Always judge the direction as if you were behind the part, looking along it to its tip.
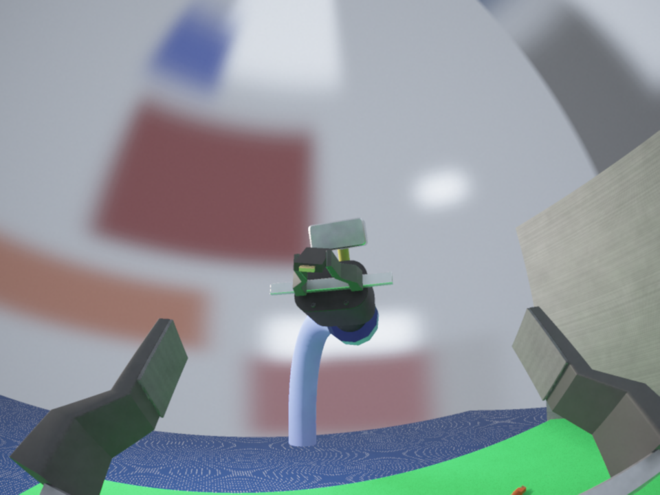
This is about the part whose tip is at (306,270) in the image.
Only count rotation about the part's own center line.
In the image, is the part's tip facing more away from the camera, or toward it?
Toward
